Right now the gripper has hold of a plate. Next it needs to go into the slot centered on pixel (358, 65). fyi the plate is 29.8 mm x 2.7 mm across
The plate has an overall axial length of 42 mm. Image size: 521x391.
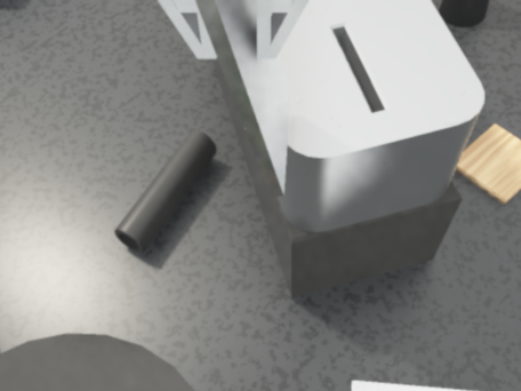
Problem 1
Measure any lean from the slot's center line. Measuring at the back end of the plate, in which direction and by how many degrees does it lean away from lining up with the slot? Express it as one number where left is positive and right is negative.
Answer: +13°
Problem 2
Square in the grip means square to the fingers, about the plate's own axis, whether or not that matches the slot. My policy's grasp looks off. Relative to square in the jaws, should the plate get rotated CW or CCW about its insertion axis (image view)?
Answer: CCW
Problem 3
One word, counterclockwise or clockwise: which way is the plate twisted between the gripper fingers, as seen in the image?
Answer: clockwise
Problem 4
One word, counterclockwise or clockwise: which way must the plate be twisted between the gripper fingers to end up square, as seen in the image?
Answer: counterclockwise
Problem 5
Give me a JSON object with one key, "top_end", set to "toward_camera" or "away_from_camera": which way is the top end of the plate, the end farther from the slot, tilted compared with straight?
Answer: {"top_end": "away_from_camera"}
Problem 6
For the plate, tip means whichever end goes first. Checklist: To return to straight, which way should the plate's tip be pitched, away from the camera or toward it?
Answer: The tip should be pitched 3° away from the camera.
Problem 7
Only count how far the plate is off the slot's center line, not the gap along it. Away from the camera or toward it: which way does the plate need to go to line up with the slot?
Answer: away
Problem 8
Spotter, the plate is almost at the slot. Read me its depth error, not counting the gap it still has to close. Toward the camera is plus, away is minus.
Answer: +29.9 mm
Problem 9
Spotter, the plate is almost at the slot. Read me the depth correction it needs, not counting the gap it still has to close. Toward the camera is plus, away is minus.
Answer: -29.9 mm
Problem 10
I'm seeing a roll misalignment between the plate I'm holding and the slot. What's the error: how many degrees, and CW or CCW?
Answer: 19° CW
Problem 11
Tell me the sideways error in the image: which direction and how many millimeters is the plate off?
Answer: Left, 16.5 mm
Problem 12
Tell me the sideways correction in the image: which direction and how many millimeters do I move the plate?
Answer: Right, 16.5 mm
